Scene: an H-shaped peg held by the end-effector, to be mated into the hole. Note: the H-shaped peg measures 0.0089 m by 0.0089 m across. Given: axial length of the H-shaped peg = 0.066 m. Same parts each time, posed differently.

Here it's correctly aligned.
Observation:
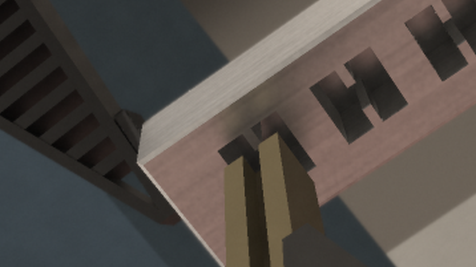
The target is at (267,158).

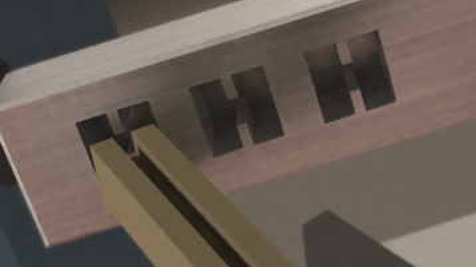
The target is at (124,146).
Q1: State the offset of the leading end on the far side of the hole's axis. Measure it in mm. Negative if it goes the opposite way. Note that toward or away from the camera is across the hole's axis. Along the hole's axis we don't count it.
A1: 1.3
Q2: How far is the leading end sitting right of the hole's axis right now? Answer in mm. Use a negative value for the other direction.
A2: 0.9

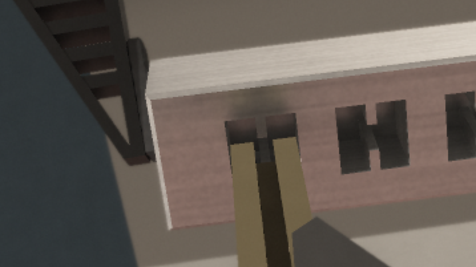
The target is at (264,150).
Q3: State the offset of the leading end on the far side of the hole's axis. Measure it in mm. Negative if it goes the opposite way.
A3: 0.0
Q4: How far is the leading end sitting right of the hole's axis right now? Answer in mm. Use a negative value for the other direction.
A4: 0.0

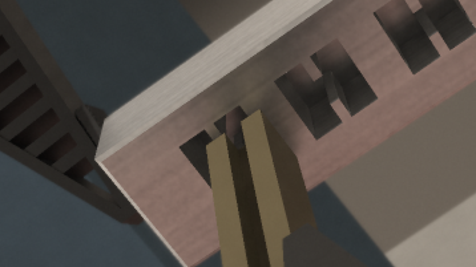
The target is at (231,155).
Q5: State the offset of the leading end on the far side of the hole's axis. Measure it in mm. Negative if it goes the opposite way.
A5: -0.6
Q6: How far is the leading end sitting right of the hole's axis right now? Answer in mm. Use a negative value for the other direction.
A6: 2.9

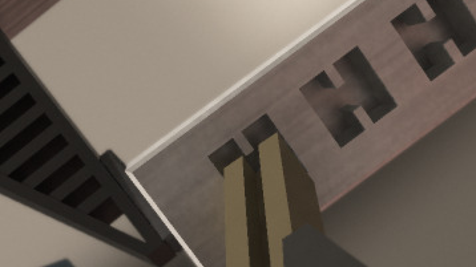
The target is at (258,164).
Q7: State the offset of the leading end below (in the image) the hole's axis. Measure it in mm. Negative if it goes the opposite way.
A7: 1.3
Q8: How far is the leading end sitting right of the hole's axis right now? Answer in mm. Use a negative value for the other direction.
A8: 1.2

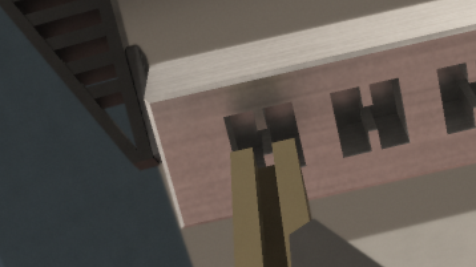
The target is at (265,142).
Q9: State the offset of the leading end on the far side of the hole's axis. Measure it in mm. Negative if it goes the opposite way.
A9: 0.5
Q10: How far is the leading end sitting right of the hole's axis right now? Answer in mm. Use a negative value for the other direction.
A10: 0.0

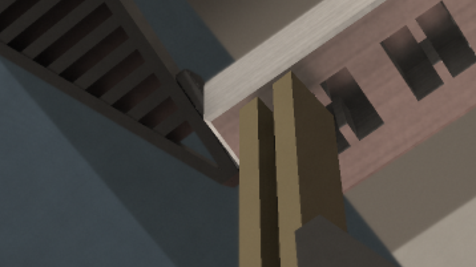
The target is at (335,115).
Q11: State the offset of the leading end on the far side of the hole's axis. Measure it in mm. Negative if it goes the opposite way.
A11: -4.4
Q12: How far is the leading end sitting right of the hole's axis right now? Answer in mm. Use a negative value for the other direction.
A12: -6.4

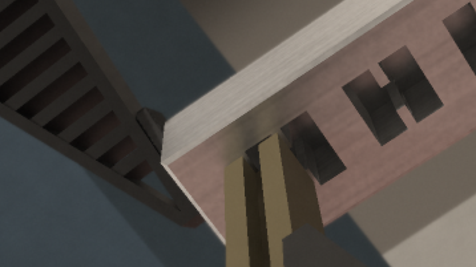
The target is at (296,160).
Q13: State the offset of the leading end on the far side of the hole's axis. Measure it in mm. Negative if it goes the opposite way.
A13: 1.6
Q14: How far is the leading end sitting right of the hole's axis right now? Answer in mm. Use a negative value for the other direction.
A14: -4.0
